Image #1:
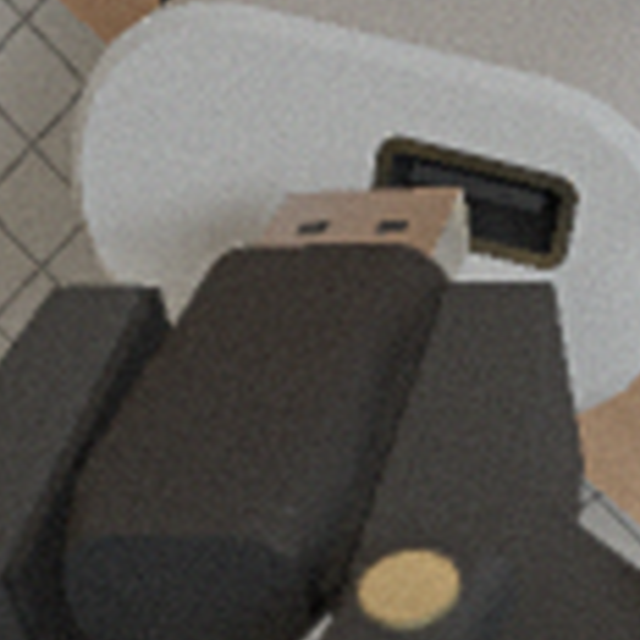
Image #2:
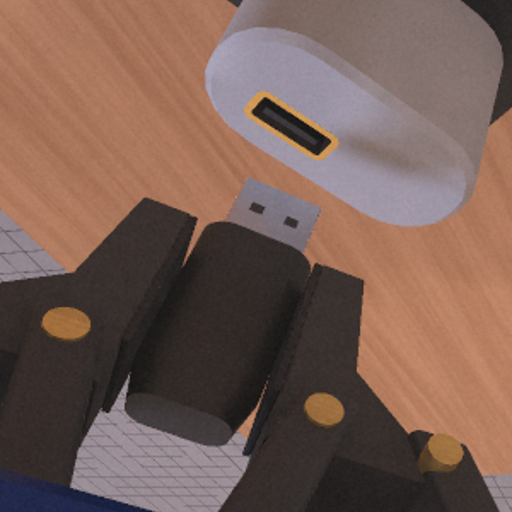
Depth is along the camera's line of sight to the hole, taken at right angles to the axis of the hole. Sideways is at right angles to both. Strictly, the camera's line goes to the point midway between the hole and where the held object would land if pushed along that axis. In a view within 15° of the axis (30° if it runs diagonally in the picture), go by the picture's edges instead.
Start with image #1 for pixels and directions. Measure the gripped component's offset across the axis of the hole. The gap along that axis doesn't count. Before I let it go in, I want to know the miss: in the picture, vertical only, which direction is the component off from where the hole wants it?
Up

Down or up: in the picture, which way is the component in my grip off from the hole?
up

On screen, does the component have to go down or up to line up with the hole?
Down

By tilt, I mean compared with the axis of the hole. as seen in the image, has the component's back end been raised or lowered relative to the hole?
it's been lowered.

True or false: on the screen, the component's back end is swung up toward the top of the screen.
False

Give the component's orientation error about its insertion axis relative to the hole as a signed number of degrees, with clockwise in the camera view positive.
-16°

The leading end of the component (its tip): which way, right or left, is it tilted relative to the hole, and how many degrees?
Left, 2°

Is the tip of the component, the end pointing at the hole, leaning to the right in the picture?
No

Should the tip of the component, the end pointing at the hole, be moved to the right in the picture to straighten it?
Yes

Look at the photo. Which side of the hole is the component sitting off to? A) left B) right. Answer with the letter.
A
